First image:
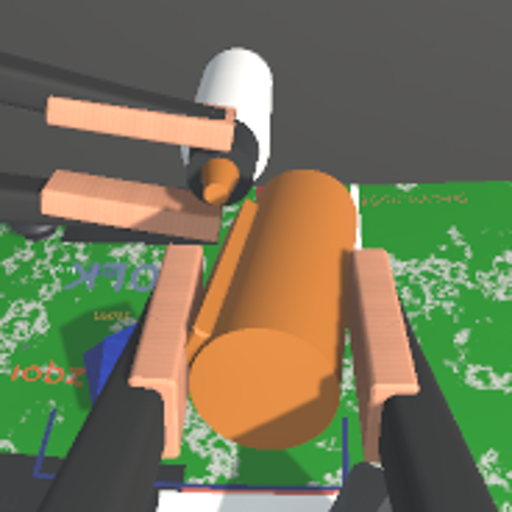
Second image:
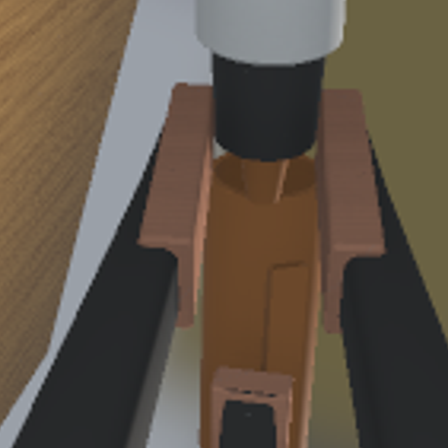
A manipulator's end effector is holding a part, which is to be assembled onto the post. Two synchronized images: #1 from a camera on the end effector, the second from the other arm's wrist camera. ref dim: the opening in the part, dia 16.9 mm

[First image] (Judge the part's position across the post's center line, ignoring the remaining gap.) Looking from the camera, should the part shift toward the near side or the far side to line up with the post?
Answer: Near side
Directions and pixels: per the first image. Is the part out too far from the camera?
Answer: Yes
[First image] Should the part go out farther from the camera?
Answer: No
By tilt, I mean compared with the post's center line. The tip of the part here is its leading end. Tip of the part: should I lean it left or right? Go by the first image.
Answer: Left.
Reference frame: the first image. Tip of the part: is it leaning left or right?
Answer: Right.
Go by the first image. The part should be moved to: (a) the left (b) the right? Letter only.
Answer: a
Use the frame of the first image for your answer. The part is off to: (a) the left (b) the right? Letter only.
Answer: b
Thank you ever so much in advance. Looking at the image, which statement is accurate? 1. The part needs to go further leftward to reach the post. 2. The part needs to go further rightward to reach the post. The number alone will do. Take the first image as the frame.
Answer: 1
